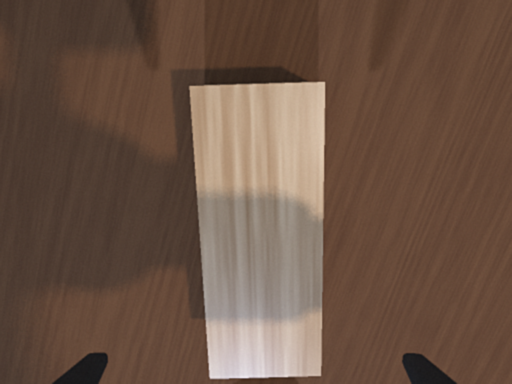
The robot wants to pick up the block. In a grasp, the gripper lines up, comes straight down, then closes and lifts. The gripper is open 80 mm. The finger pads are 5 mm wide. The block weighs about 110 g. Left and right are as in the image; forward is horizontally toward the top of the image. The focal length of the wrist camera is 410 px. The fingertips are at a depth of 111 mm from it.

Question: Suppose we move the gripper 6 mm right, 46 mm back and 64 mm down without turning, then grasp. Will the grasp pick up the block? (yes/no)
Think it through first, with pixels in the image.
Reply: Open fingertips: [179, 352] and [356, 352]
Their height above the table: 13 mm
Way in: clear.
Between the pads: nothing. They close 6 mm to the side of it.
Answer: no
